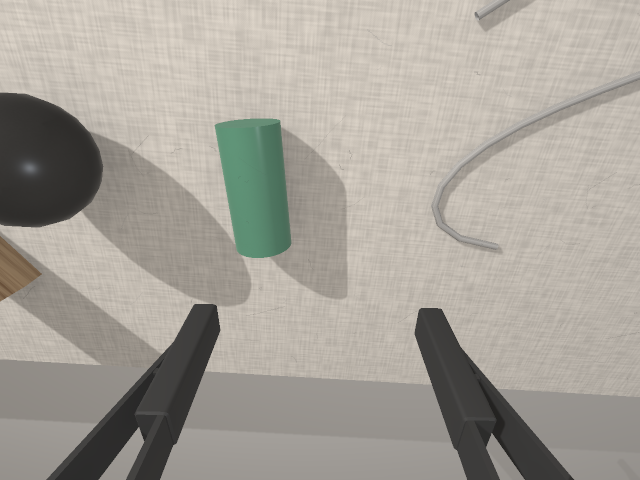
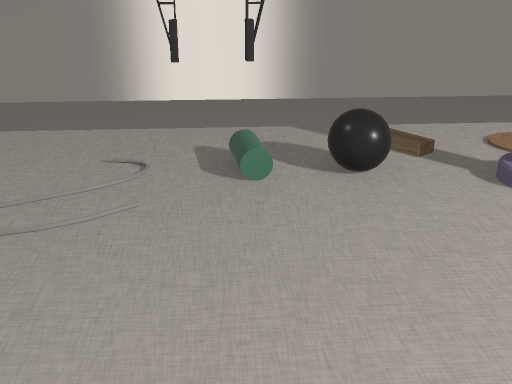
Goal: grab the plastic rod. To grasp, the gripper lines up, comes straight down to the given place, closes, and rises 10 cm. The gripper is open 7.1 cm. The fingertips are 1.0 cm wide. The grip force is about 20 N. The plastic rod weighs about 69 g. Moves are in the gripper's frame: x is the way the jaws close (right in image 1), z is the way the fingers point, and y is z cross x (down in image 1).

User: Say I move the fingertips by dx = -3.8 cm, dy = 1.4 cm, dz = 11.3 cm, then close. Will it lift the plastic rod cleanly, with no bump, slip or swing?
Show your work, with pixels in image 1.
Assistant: Open fingertips: (211, 222) and (316, 224)
Their height above the table: 0.5 cm
Way in: clear.
The fingers overlap it by 3.1 cm from their tips.
Width at the pads: 3.5 cm
Once gripped, the pads press on it head-on.
Weight: about 69 g
Center of mass: (256, 188), 2.9 cm horizontally from the middle of where it's gripped
The pads can hold that.
Answer: Yes

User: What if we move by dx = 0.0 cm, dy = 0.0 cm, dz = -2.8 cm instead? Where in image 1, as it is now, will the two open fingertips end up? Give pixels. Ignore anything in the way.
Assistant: (192, 381) and (439, 385)

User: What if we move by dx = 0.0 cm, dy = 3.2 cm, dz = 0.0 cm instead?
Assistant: (228, 381) and (404, 384)

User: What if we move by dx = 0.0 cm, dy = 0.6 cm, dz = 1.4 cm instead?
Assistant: (229, 306) and (405, 309)

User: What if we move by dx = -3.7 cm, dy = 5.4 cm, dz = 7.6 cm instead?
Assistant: (203, 304) and (316, 306)

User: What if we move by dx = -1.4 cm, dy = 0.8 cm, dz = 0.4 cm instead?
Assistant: (188, 325) and (375, 329)

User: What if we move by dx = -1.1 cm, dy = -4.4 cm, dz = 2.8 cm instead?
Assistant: (194, 175) and (384, 178)

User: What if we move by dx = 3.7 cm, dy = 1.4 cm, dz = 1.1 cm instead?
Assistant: (320, 329) and (494, 332)

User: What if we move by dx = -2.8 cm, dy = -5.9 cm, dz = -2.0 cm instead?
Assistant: (40, 170) and (351, 176)
